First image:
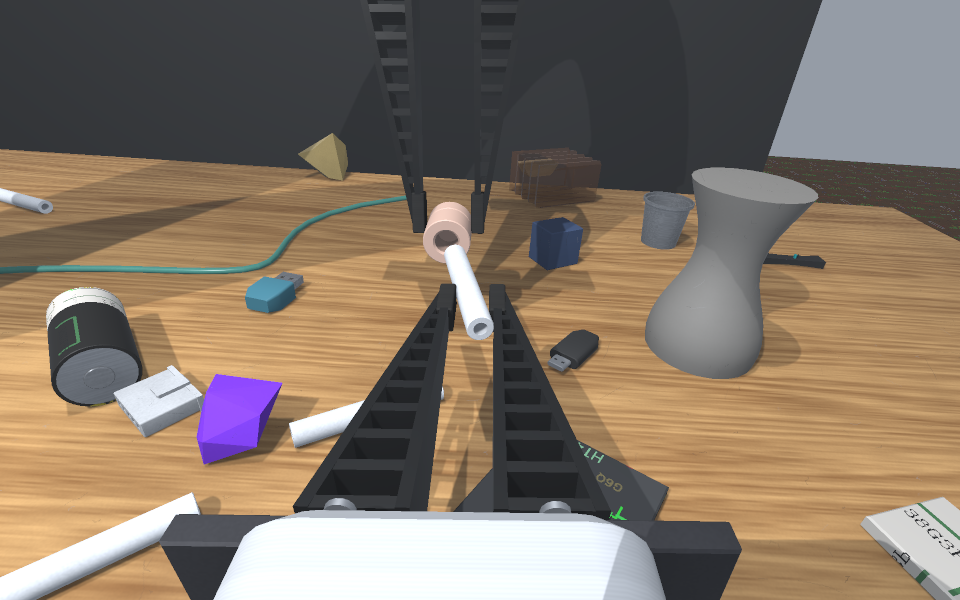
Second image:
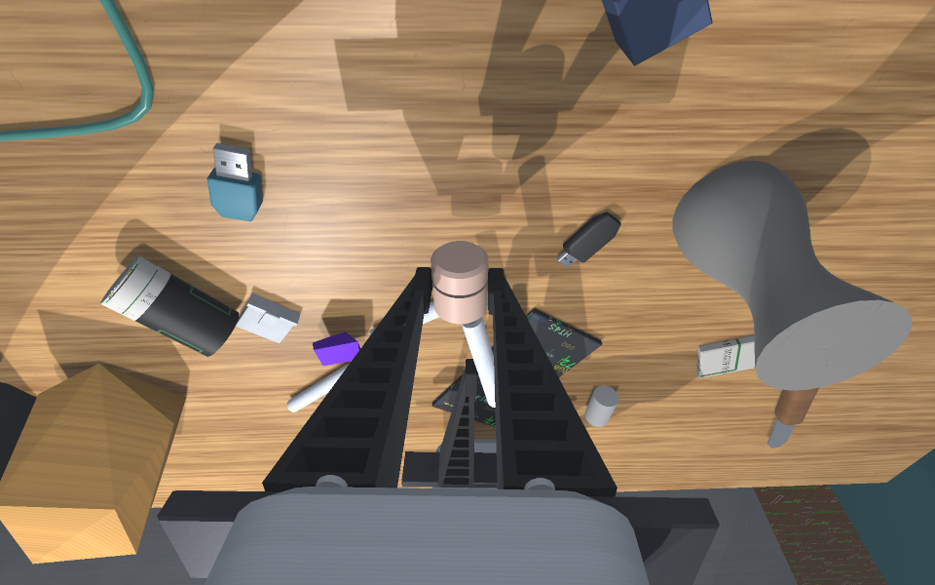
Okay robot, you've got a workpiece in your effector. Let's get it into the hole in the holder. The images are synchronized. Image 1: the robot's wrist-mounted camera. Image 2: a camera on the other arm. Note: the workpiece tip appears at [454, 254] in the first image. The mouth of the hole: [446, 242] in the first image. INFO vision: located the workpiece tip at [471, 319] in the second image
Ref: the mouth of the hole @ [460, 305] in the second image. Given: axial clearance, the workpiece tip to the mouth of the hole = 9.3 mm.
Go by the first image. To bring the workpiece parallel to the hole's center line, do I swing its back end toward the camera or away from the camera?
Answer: Away

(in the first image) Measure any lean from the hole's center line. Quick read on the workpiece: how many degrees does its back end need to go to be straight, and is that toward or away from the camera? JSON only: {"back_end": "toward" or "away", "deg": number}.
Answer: {"back_end": "away", "deg": 3}

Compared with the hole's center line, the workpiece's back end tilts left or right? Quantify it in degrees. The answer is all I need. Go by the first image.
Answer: 12 deg right

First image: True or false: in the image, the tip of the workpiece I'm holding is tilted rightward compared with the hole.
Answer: False

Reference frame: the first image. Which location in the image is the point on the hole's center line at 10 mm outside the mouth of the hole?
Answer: [444, 252]

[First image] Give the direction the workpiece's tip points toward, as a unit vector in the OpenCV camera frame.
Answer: [-0.20, -0.49, 0.85]

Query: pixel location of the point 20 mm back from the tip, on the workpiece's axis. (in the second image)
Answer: [481, 351]

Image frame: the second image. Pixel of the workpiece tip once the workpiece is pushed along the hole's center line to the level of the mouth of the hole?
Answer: [471, 303]

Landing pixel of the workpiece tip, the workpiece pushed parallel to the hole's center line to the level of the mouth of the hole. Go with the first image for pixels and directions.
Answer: [456, 245]

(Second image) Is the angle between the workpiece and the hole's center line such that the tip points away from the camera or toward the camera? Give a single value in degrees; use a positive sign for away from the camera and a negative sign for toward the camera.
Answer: +1
